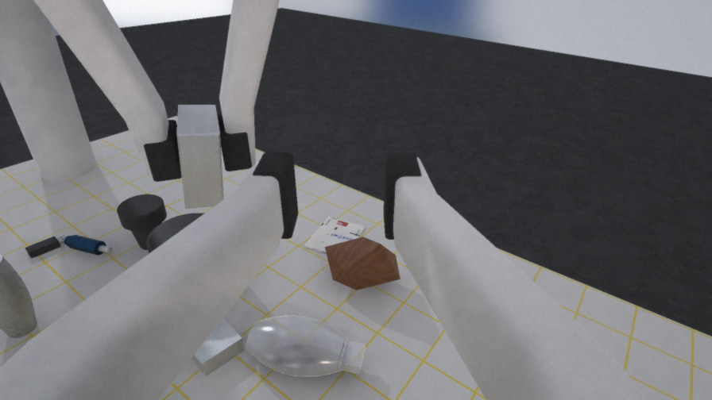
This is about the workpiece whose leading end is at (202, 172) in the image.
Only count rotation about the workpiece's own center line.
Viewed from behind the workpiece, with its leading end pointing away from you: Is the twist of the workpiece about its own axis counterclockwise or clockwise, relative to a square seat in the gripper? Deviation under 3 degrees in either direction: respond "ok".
Counterclockwise
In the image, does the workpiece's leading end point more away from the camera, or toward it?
Toward
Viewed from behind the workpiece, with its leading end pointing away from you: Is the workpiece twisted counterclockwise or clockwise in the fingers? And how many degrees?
6 degrees counterclockwise
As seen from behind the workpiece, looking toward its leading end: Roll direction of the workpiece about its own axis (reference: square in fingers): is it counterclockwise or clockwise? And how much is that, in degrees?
6 degrees counterclockwise
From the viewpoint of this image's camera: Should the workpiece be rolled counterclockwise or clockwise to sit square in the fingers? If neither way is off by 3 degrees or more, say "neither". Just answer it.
Counterclockwise
